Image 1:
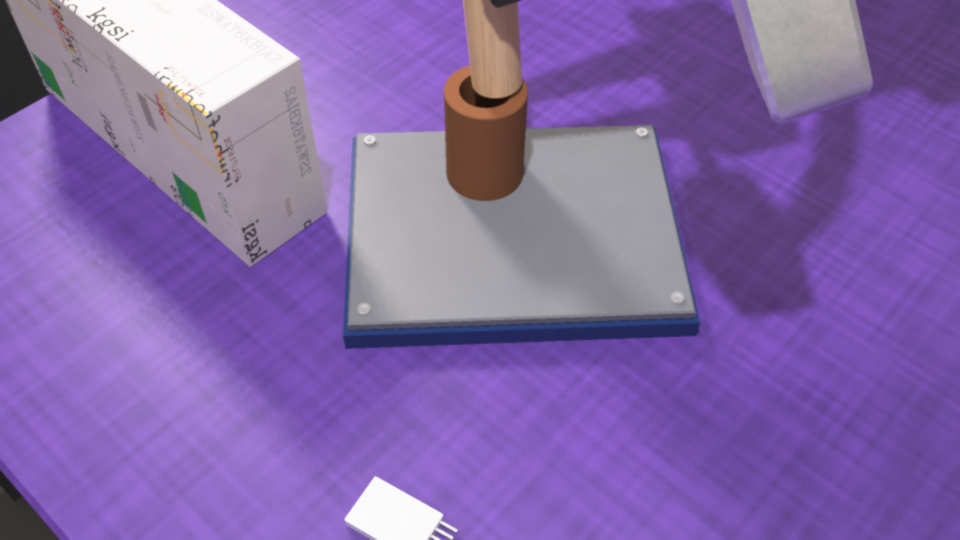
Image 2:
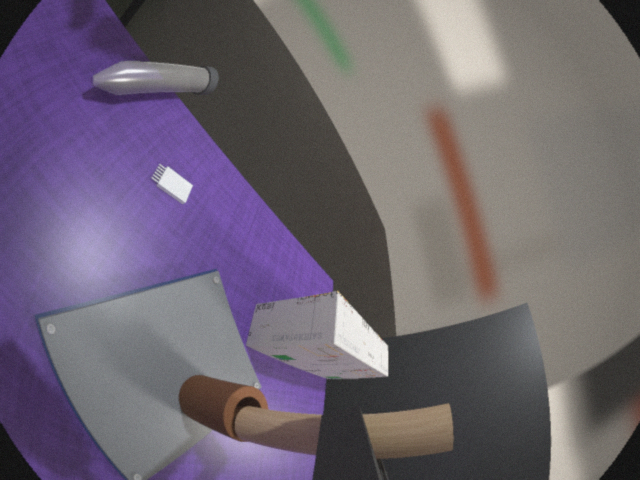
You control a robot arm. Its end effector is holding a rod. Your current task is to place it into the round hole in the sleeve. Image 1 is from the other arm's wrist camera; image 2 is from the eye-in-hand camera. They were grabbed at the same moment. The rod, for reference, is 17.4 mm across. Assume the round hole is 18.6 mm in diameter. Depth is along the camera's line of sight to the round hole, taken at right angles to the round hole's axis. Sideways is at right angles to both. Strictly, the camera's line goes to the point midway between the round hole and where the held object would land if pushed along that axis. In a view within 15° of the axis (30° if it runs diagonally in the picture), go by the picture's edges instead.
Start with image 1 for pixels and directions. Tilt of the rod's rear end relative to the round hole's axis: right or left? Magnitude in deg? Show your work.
Tip at [497, 81]
30 mm back along its center line: [491, 8]
If it were straight, that would be at [498, 8]
The difference has a component of 7.8 px left
At about 3.13 px/mm, that's 7.8 / 3.13 = 2.5 mm
Its rear end leans asin(2.5 / 30) = 5° that way, so its tip points right
Answer: Left, 5°
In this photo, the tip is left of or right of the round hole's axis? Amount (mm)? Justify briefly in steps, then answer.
Tip at [497, 81], round hole at [485, 89]
Gap along the axis ≈ 2.0 mm
Pushed straight in, it lands at [496, 85]
Its miss has a component of 11.0 px right
Scale that way ≈ 2.9 px/mm
Offset = 11.0 / 2.9 = 3.8 mm
Answer: Right, 3.8 mm
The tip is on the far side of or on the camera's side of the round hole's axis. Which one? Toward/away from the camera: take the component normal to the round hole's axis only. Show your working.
Image 1: tip at [497, 81], round hole at [485, 89]
Image 2: tip at [248, 423], round hole at [248, 414]
Let g be the gap along the axis, d the offset away from image 1's camera, and s the offset to the right in image 1
s ≈ 3.8 mm
In image 1 it looks 3.0 mm out along the axis: 0.75 g + 0.66 d = 3.0
In image 2 it looks 4.4 mm across the axis (down is positive): 0.67 d + 0.74 s = 4.4
Solving: g = 1.9 mm, d = 2.4 mm
Answer: Far side
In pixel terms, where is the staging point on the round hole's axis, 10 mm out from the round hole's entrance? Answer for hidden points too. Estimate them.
[486, 67]
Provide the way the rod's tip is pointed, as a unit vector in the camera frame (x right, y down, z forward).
[0.08, 0.62, 0.78]
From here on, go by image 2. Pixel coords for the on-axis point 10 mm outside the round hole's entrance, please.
[264, 419]
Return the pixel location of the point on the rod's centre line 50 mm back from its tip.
[359, 436]
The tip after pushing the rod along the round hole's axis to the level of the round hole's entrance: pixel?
[245, 422]
